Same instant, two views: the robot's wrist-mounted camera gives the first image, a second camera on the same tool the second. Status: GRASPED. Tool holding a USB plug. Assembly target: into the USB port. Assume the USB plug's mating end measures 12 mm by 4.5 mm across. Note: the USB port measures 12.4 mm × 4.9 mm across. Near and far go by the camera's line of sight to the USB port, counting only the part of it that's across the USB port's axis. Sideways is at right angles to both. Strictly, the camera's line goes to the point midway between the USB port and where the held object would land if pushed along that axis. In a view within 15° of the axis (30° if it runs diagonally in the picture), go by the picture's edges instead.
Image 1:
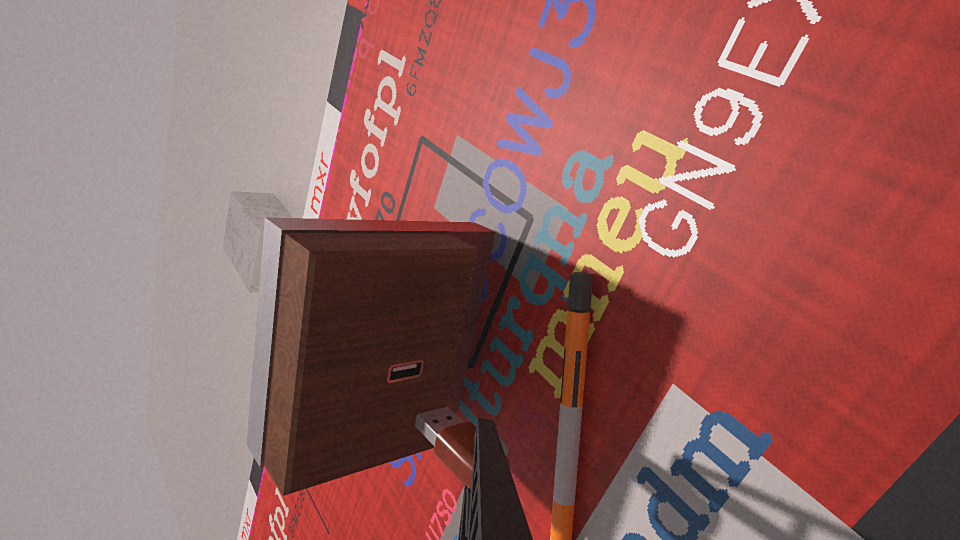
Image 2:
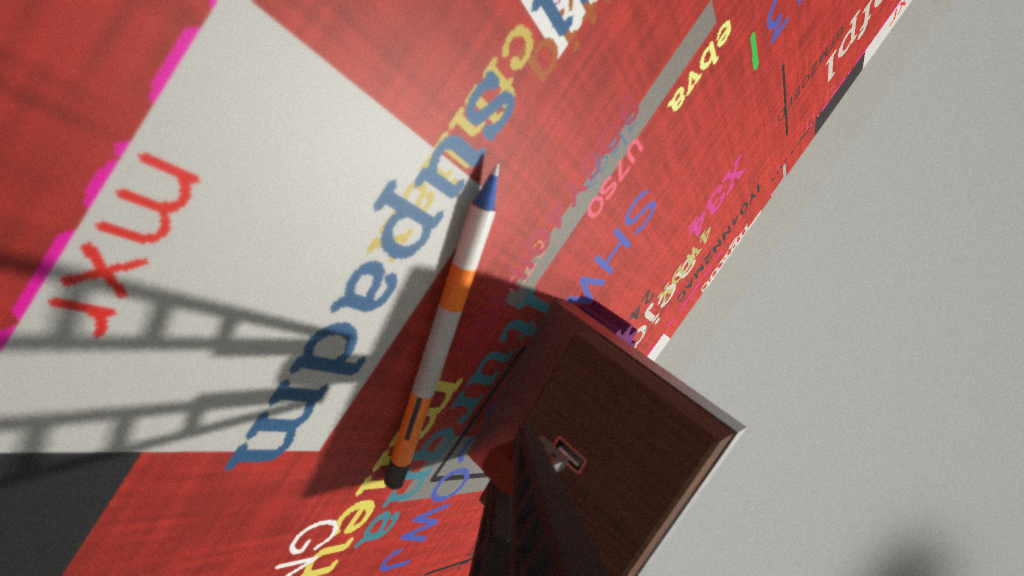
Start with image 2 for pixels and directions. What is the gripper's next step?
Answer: Move the USB plug 3 mm down in the image and 6 mm away from the camera. Then slide it straight in.
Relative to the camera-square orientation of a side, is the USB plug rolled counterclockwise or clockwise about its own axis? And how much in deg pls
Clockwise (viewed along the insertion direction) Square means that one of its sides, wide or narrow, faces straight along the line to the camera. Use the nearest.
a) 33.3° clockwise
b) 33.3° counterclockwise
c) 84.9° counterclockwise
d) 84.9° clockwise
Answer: b
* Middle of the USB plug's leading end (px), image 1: (431, 415)
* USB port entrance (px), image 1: (405, 371)
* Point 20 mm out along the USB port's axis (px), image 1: (440, 400)
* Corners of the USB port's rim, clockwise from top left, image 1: (391, 367), (421, 362), (419, 374), (389, 380)
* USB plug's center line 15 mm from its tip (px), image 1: (458, 442)
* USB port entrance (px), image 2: (568, 454)
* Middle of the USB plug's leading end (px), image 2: (553, 452)
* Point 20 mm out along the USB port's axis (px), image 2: (539, 465)
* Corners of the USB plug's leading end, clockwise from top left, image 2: (543, 435), (569, 459), (563, 469), (537, 445)
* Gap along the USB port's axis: 19 mm
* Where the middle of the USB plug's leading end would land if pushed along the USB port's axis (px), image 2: (579, 443)
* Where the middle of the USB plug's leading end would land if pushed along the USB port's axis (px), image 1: (400, 387)
